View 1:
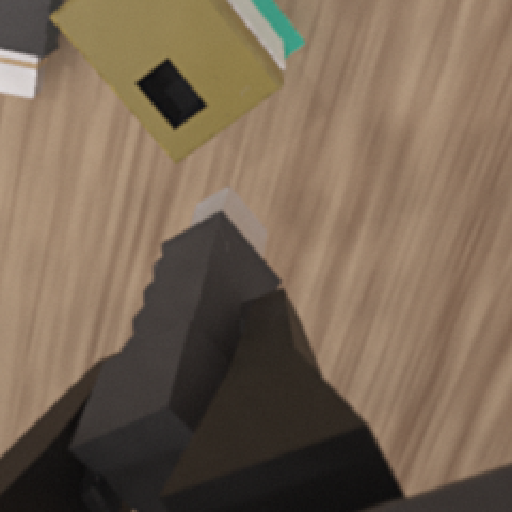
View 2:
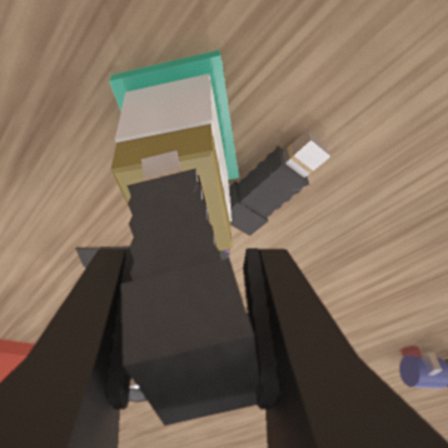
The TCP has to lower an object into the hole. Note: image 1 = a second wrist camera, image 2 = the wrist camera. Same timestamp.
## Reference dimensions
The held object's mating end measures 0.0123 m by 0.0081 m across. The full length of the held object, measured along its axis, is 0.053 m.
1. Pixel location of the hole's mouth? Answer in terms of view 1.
(171, 94)

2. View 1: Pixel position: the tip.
(232, 215)

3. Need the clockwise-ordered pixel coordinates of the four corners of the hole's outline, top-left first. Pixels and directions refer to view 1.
(134, 83), (167, 57), (208, 105), (174, 131)

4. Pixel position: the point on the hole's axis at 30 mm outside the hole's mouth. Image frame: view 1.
(146, 145)

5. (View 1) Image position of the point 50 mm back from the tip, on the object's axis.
(175, 458)

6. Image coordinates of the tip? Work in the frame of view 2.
(165, 176)

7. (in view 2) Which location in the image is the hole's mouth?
(188, 195)

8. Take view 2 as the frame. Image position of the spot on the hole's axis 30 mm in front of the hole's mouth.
(187, 269)

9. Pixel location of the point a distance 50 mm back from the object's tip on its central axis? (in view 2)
(199, 368)

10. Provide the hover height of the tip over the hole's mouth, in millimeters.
20 mm

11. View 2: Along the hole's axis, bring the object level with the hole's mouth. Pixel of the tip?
(168, 129)

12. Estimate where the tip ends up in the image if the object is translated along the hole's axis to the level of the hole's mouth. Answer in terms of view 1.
(237, 172)

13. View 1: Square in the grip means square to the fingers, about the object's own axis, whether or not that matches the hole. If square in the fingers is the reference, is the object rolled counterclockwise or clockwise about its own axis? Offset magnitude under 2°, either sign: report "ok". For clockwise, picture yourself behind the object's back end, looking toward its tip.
counterclockwise

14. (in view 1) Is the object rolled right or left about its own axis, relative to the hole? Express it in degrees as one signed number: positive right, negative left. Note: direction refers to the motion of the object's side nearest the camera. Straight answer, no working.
1.9

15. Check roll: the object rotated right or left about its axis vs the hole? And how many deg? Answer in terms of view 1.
right, 1.9°

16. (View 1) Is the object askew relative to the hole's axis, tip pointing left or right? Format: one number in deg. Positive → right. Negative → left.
2.9

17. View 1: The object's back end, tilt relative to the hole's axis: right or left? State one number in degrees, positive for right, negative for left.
-2.9

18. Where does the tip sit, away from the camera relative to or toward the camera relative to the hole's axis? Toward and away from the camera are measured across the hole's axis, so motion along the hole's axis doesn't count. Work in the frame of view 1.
away

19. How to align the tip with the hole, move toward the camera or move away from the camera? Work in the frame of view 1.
toward

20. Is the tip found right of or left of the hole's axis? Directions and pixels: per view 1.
right

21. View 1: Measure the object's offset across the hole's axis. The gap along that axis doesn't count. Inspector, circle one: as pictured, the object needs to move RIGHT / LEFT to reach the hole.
Left

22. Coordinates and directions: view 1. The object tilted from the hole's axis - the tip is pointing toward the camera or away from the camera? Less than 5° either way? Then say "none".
toward

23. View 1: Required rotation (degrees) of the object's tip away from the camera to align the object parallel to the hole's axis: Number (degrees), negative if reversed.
9.6
